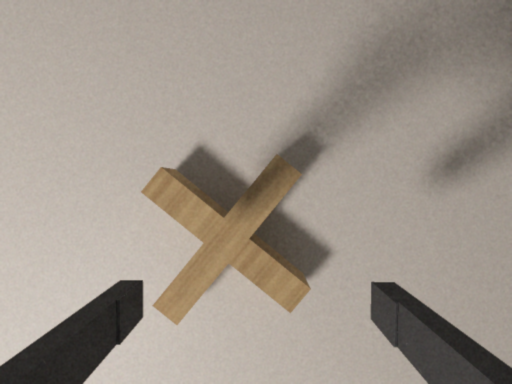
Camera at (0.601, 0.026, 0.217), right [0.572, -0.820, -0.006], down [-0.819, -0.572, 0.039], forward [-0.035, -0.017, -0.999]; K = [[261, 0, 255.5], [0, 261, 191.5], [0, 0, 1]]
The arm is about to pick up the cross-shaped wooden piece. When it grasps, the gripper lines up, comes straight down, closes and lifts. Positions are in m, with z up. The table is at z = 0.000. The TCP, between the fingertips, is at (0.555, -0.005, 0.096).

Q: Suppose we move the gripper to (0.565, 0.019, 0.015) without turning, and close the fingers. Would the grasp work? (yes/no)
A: yes

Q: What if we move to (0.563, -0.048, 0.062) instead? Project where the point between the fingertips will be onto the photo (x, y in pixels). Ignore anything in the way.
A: (323, 303)

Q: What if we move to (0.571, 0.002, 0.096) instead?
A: (264, 263)

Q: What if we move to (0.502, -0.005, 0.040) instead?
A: (212, 324)

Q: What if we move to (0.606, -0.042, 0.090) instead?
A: (377, 252)

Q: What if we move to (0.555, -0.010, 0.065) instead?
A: (264, 280)

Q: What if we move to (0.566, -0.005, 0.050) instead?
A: (266, 253)

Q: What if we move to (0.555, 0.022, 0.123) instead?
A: (194, 290)

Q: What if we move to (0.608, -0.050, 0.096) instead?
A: (399, 262)
